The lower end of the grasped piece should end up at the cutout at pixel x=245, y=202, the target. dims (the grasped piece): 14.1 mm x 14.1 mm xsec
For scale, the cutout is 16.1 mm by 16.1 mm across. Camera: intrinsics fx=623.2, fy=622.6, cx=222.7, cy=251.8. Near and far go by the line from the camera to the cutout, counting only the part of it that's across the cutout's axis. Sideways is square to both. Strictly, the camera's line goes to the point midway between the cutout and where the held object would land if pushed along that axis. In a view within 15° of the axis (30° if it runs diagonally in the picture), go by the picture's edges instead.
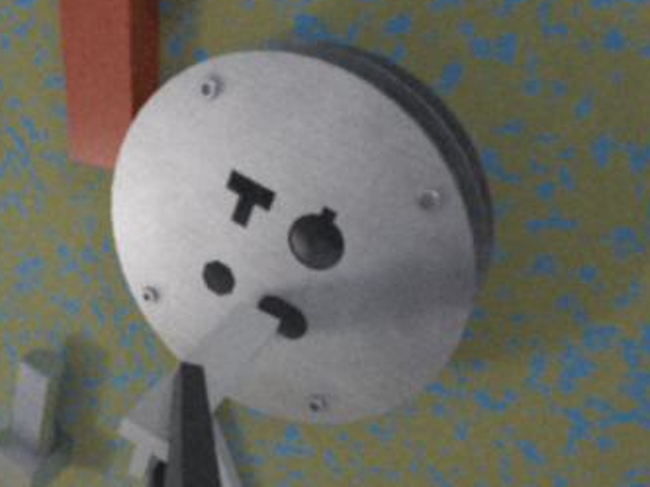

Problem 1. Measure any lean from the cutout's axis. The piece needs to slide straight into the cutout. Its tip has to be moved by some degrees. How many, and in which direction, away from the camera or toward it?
6.8 degrees, toward the camera.

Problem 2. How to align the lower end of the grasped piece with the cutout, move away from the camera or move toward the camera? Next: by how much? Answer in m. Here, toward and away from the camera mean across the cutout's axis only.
0.0253 m toward

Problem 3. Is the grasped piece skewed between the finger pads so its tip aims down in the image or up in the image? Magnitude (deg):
0.0 degrees
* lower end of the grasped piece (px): x=254, y=328
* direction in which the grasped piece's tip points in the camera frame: [0.41, -0.31, 0.86]
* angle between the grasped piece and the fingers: 26.3 degrees
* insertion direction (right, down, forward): [0.50, -0.36, 0.79]
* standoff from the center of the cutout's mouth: 0.0043 m
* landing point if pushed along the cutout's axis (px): x=260, y=322
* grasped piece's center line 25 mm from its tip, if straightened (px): x=214, y=367
